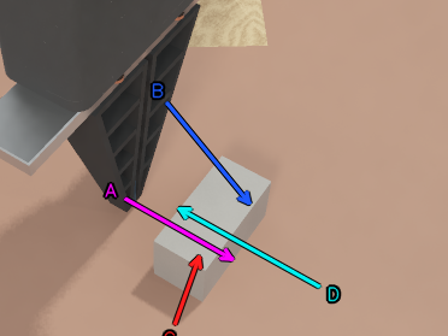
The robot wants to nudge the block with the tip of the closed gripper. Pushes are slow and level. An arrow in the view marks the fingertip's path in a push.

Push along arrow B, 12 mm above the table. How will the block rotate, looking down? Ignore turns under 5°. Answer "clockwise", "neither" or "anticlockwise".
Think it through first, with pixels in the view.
The push goes from (167, 103) to (249, 202).
In the view, it goes mostly down.
The center of mass is at (212, 227).
The push's line passes right of the center of mass.
Pushing down, right of the center of mass, turns it clockwise.
Answer: clockwise
